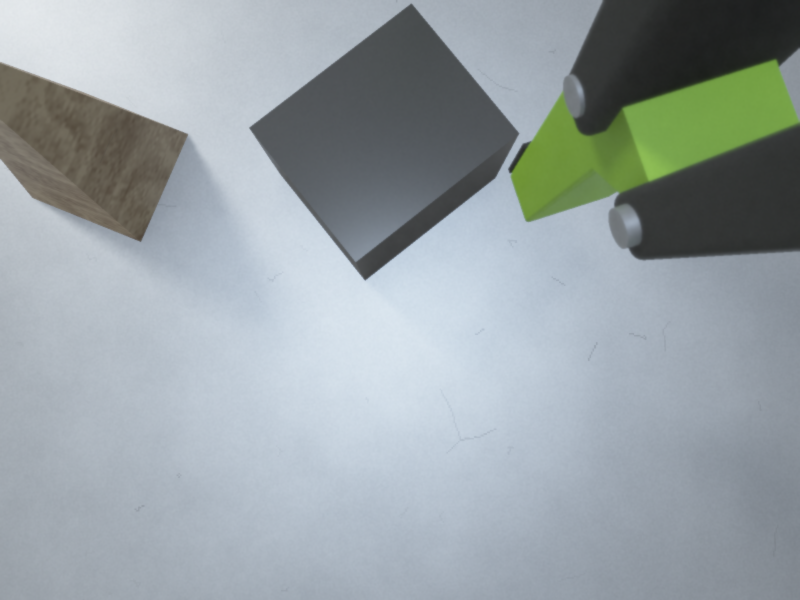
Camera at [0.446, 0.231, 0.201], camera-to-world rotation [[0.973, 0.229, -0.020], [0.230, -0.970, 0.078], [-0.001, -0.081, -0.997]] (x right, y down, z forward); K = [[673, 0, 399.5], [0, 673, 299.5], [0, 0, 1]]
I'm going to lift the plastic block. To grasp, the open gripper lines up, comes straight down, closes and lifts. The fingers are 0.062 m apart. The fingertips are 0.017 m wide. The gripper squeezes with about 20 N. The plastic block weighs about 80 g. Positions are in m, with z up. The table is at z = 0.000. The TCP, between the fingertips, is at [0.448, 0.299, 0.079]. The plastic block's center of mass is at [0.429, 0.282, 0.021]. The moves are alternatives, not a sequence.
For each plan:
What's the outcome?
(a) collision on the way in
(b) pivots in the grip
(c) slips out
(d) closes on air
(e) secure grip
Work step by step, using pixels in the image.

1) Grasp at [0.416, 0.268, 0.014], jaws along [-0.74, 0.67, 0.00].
Open fingertips: [269, 112] and [392, 290]
Their height above the table: 0.014 m
Way in: clear.
The fingers overlap it by 0.028 m from their tips.
Width at the pads: 0.042 m
Once gripped, the pads press on it head-on.
Weight: about 80 g
Center of mass: [385, 155], 0.022 m horizontally from the middle of where it's gripped
The pads can hold that.
Answer: e

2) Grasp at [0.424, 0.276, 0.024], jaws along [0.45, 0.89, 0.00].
Open fingertips: [284, 257] and [434, 83]
Their height above the table: 0.024 m
Way in: a finger hits the plastic block at [414, 33].
Answer: a

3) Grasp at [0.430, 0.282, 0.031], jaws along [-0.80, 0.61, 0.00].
Open fingertips: [312, 57] and [463, 238]
Their height above the table: 0.031 m
Way in: clear.
The fingers overlap it by 0.011 m from their tips.
Width at the pads: 0.041 m
Once gripped, the pads press on it head-on.
Weight: about 80 g
Center of mass: [385, 155], 0.000 m horizontally from the middle of where it's gripped
The pads can hold that.
Answer: e

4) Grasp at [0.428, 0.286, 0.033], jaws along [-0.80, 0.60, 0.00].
Open fingertips: [305, 38] and [460, 219]
Their height above the table: 0.033 m
Way in: clear.
The fingers overlap it by 0.008 m from their tips.
Width at the pads: 0.041 m
Once gripped, the pads press on it head-on.
Weight: about 80 g
Center of mass: [385, 155], 0.002 m horizontally from the middle of where it's gripped
The pads can hold that.
Answer: e

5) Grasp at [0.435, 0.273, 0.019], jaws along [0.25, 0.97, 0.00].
Open fingertips: [346, 294] and [451, 98]
Their height above the table: 0.019 m
Way in: a finger hits the plastic block at [430, 45].
Answer: a

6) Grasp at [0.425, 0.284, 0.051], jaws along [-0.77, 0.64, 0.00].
Open fingertips: [285, 2] and [448, 213]
Their height above the table: 0.051 m
Way in: clear.
Between the pads: nothing. They close 0.010 m short of it.
Answer: d

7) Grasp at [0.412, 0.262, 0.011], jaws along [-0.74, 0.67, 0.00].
Open fingertips: [253, 133] and [374, 308]
Their height above the table: 0.011 m
Way in: clear.
The fingers overlap it by 0.031 m from their tips.
Width at the pads: 0.042 m
Once gripped, the pads press on it head-on.
Weight: about 80 g
Center of mass: [385, 155], 0.024 m horizontally from the middle of where it's gripped
The pads can hold that.
Answer: e

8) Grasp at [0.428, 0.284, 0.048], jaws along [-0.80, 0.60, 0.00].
Open fingertips: [296, 13] and [466, 212]
Their height above the table: 0.048 m
Way in: clear.
Between the pads: nothing. They close 0.007 m short of it.
Answer: d
